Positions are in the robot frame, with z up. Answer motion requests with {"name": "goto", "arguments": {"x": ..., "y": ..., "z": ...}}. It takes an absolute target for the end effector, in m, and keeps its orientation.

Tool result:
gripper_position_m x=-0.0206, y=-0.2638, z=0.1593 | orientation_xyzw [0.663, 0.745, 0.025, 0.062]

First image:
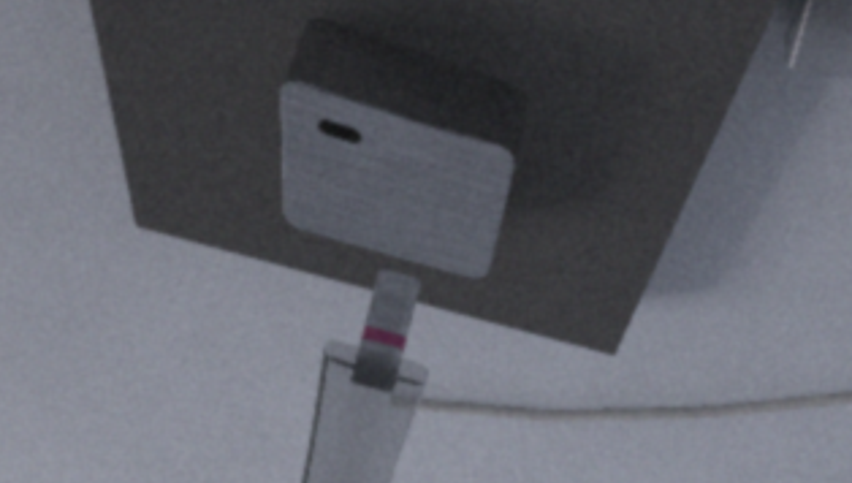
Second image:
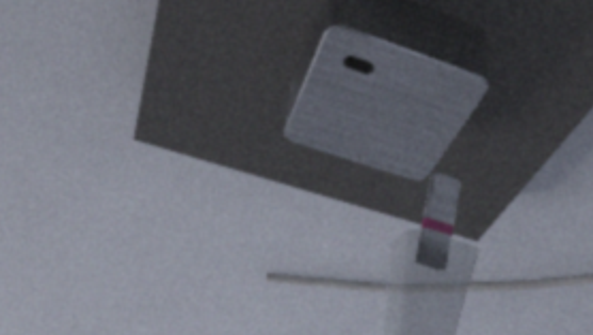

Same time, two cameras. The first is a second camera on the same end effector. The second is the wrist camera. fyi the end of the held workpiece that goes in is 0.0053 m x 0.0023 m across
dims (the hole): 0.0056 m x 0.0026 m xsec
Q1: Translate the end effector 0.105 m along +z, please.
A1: {"name": "goto", "arguments": {"x": -0.0206, "y": -0.2638, "z": 0.2643}}

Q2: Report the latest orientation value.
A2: [0.663, 0.745, 0.025, 0.062]

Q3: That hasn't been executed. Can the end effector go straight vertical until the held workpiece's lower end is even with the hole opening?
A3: {"name": "goto", "arguments": {"x": -0.0206, "y": -0.2638, "z": 0.1294}}
